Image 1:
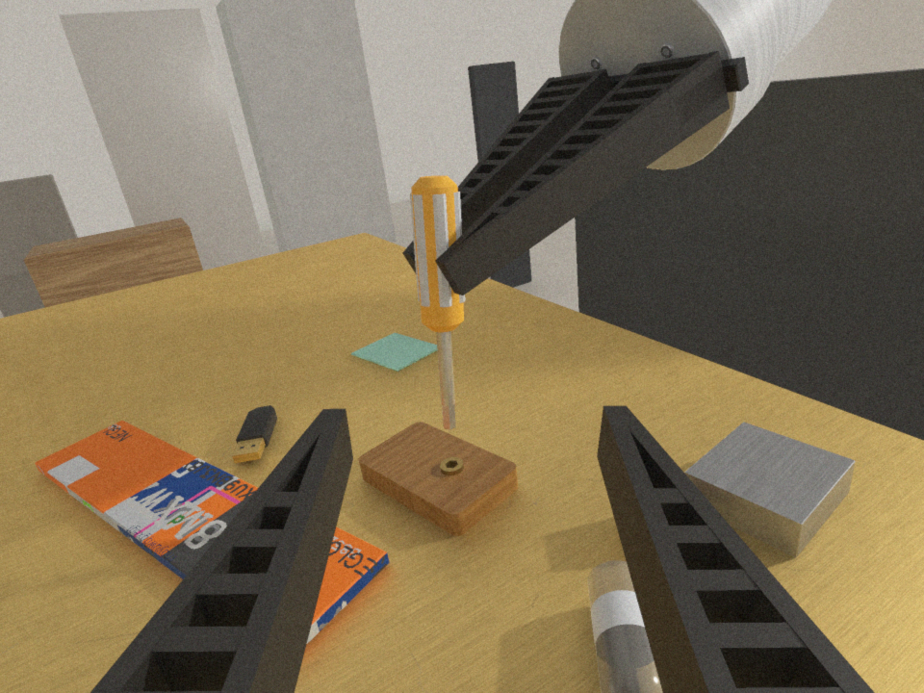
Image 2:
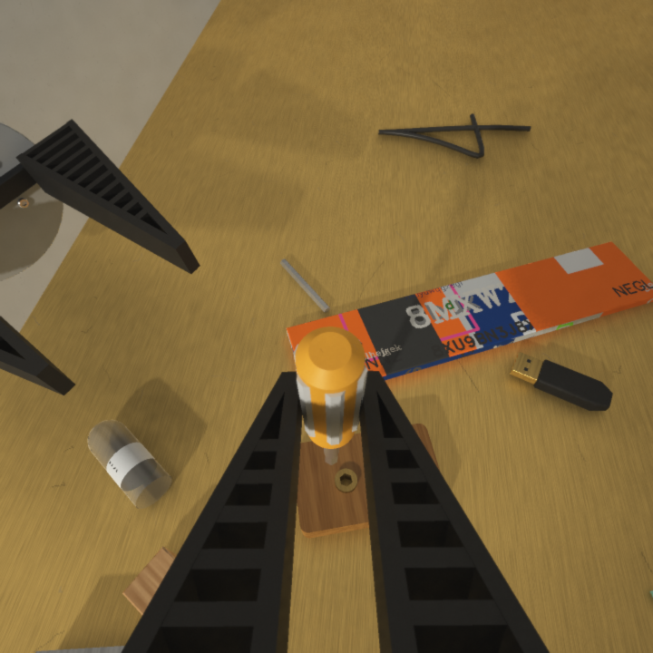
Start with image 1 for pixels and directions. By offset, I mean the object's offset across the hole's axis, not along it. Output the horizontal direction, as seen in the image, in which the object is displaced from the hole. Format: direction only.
right
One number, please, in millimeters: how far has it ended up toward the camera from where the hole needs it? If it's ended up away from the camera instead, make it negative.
+5.6 mm
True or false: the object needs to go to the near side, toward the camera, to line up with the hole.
False
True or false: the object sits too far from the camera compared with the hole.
False
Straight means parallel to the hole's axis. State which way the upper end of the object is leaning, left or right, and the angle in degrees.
Right, 4.7 degrees
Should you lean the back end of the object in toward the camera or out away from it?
toward
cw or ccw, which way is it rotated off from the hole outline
cw
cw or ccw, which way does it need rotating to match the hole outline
ccw
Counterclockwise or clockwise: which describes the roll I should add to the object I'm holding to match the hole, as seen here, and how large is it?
Counterclockwise, 9.0°.
